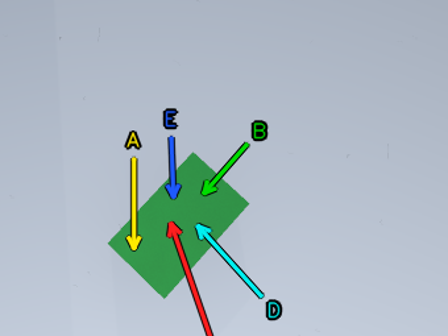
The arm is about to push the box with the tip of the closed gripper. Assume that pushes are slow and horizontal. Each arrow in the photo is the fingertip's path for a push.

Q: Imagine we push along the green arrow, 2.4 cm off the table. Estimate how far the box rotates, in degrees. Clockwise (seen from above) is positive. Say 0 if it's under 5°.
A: 0
